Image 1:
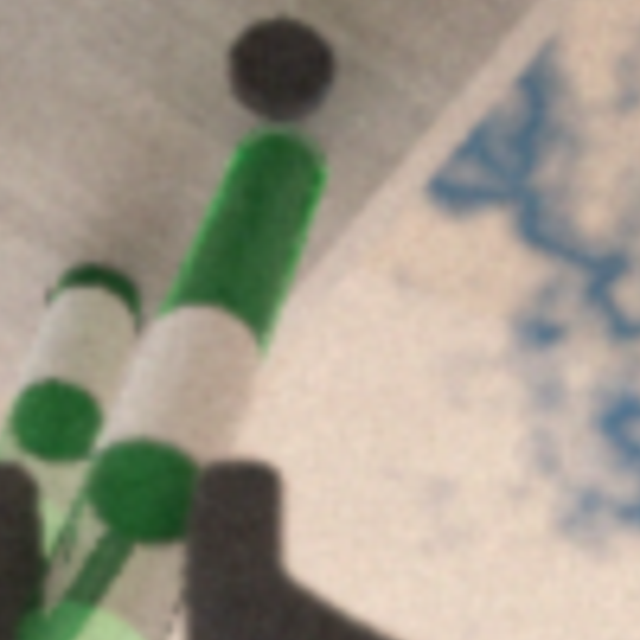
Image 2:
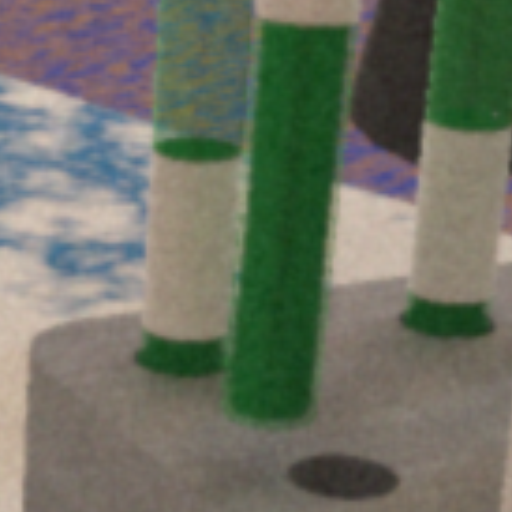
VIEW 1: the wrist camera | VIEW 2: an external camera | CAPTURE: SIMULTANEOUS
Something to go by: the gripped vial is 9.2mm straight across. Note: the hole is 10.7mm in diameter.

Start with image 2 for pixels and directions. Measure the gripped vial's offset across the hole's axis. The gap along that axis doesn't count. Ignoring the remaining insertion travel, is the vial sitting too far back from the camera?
Yes.
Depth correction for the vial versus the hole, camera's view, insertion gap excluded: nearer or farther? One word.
nearer
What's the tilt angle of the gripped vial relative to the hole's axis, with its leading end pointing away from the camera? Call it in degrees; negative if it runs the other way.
-6
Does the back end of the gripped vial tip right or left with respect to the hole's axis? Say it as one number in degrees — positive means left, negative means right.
-1
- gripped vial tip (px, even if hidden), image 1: (282, 164)
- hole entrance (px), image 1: (281, 69)
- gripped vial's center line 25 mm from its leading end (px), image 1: (233, 282)
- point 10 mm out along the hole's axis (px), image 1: (274, 106)
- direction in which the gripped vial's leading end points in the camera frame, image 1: [0.15, -0.50, 0.85]
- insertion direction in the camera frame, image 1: [0.05, -0.49, 0.87]
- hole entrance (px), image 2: (343, 476)
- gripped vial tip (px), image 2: (268, 418)
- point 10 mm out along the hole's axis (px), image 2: (352, 379)
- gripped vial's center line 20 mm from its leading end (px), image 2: (288, 213)
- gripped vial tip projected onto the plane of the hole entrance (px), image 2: (264, 459)
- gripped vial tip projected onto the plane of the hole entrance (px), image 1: (285, 147)
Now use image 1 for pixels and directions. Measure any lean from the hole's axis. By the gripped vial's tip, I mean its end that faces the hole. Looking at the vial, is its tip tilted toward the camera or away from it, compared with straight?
toward
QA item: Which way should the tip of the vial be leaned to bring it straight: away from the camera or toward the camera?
The tip should be leaned 2° away from the camera.
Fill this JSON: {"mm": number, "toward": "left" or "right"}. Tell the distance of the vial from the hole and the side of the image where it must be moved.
{"mm": 1.7, "toward": "left"}
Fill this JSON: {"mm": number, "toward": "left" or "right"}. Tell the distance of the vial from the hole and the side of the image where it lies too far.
{"mm": 1.7, "toward": "right"}
